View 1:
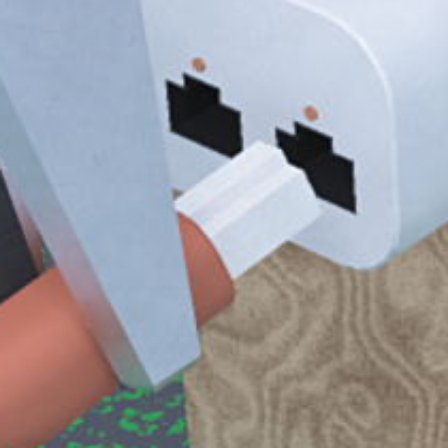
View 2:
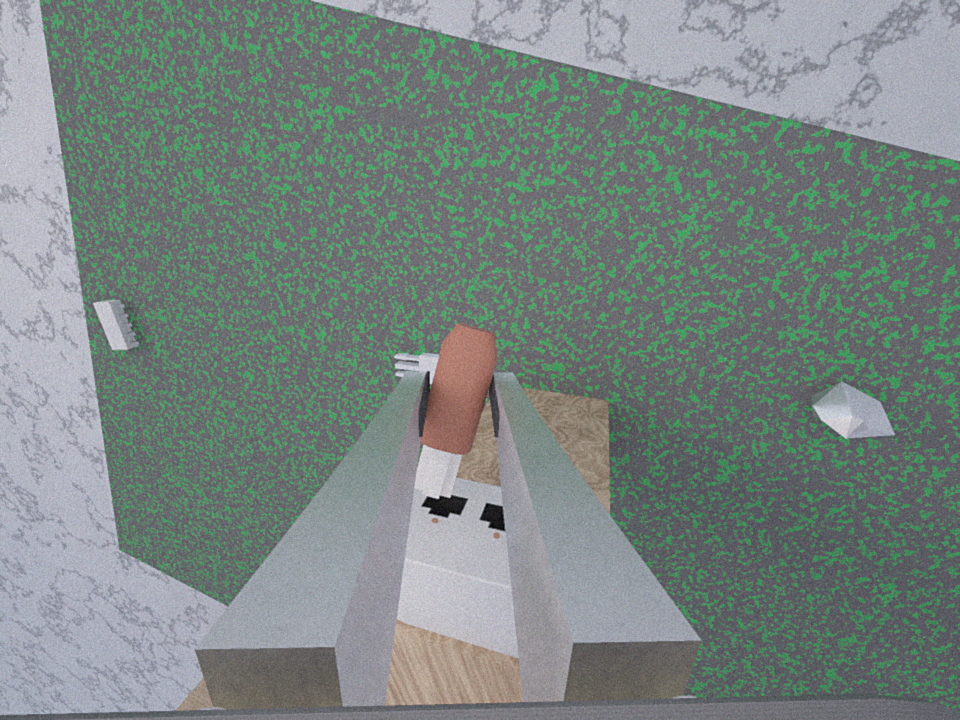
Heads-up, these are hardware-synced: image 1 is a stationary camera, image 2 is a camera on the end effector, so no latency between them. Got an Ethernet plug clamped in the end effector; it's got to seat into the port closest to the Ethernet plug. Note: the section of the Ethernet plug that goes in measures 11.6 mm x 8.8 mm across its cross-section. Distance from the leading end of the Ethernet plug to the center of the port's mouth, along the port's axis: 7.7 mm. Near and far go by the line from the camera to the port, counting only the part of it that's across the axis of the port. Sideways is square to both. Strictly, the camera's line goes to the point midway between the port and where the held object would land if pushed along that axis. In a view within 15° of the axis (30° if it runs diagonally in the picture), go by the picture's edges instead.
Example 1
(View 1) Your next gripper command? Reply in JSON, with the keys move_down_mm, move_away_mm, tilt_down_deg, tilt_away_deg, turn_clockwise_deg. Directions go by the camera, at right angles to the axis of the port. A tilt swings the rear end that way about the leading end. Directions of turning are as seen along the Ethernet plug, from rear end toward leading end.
{"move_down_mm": 0.9, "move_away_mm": 4.5, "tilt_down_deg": -4, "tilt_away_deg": -17, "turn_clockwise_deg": 14}
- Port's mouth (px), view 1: (315, 170)
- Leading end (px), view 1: (288, 179)
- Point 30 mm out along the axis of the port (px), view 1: (144, 278)
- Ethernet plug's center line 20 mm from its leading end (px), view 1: (160, 273)
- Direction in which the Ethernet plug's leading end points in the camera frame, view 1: [0.69, -0.57, 0.46]
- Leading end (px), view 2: (432, 488)
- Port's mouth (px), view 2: (445, 502)
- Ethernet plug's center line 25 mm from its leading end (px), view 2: (453, 411)
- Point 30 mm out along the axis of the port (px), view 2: (445, 419)
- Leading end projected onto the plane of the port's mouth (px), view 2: (432, 508)
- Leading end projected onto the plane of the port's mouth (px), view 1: (330, 153)
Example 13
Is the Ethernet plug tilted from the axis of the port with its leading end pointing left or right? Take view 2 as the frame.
Left
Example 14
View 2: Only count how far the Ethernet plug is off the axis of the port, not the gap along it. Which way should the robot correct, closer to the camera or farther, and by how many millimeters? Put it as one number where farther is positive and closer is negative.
+2.4 mm
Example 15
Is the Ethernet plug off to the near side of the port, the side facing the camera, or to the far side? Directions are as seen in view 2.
near
